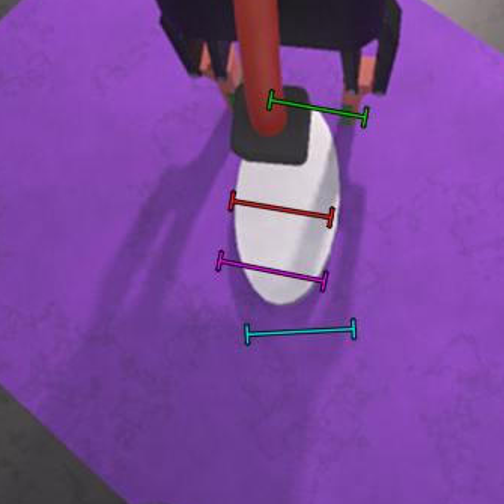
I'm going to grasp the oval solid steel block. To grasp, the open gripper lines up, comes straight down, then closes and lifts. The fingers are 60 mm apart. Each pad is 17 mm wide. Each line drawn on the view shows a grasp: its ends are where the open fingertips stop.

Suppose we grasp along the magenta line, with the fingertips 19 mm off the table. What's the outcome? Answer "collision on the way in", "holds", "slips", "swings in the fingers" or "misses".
misses
